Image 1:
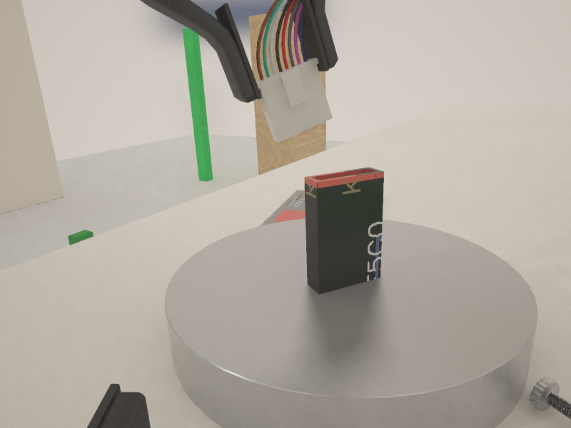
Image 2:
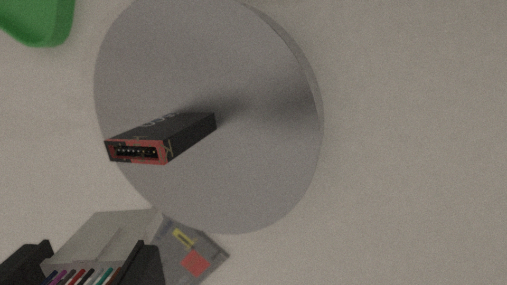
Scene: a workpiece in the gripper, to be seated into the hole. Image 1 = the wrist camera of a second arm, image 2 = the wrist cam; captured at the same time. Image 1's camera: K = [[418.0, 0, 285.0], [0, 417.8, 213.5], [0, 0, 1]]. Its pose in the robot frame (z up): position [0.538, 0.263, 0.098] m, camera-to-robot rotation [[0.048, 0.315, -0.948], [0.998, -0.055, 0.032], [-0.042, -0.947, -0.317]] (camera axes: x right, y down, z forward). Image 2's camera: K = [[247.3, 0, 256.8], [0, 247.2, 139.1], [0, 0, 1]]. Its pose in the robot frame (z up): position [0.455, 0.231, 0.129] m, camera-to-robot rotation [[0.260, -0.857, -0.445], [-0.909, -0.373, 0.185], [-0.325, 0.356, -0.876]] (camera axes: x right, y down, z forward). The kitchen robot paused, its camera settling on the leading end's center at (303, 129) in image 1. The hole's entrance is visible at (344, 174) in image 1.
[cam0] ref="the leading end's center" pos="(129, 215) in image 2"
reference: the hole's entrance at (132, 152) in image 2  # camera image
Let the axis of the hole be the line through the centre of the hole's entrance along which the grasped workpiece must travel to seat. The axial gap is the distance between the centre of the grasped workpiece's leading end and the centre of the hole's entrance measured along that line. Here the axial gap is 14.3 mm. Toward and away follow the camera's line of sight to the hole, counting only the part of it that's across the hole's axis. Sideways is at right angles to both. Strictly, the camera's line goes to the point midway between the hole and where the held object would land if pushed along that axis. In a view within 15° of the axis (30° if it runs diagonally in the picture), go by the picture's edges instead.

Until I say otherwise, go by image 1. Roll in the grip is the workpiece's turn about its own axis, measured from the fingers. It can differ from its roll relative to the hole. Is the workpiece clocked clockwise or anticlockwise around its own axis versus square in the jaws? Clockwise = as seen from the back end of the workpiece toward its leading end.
Anticlockwise
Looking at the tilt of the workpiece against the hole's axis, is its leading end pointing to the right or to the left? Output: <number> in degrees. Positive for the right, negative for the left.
16
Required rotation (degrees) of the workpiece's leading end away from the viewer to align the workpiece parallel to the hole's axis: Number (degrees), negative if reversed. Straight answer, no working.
-8
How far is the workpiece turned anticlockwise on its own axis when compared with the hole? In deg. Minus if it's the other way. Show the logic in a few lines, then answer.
Across its leading end, its midline runs from (276, 142) to (329, 117)
Matched to the hole, that would run from (277, 142) to (329, 117)
So it's rolled about 1° clockwise
Answer: -1
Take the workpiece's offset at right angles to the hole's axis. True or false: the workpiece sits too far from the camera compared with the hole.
True
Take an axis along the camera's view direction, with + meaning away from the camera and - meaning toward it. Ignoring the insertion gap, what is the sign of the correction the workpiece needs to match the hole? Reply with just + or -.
-
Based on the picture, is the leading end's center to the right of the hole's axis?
No
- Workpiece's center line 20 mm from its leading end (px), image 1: (285, 75)
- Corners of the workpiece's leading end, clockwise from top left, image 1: (274, 141), (326, 117), (333, 117), (279, 143)
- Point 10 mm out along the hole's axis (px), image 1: (344, 145)
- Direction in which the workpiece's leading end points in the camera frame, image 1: [0.33, 0.86, 0.40]
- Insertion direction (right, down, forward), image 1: [0.04, 0.95, 0.32]
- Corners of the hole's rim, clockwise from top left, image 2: (107, 144), (155, 146), (159, 160), (112, 157)
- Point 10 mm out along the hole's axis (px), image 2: (110, 164)
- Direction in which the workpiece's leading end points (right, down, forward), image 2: [0.02, -0.37, 0.93]
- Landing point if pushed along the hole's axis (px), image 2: (157, 192)
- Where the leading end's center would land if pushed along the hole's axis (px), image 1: (304, 168)
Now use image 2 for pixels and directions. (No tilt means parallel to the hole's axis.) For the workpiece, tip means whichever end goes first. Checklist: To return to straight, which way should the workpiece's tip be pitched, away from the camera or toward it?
The tip should be pitched 15° toward the camera.
